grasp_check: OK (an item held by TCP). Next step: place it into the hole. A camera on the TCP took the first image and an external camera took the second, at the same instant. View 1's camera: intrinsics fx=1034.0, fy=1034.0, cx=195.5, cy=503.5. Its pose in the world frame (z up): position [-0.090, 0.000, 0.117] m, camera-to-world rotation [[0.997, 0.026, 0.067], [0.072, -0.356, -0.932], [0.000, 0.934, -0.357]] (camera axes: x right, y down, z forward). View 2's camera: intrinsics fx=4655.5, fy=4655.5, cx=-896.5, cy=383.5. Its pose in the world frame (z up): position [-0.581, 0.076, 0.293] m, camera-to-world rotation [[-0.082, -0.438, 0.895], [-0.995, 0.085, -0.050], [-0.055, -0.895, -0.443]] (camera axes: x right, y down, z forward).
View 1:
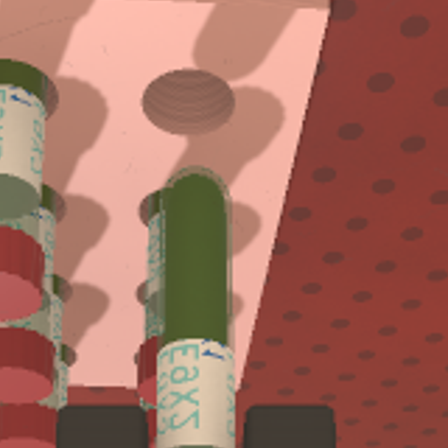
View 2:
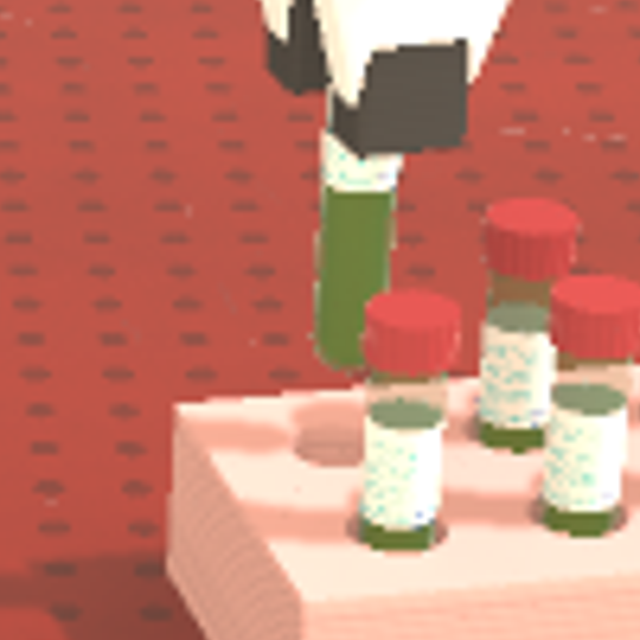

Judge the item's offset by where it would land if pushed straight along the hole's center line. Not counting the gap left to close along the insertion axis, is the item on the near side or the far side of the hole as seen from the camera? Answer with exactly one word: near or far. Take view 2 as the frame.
far

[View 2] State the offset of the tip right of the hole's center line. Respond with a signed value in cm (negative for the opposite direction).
0.0

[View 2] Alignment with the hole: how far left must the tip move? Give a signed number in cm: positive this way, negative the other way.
0.0
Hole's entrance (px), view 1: [188, 103]
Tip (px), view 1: [195, 174]
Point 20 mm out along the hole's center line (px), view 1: [188, 238]
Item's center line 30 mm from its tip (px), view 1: [195, 393]
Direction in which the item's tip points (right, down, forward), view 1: [0.00, -0.93, 0.36]
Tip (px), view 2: [346, 368]
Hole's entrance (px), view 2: [337, 446]
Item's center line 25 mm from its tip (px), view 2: [359, 181]
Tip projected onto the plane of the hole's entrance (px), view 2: [341, 442]
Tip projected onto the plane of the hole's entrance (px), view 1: [195, 108]
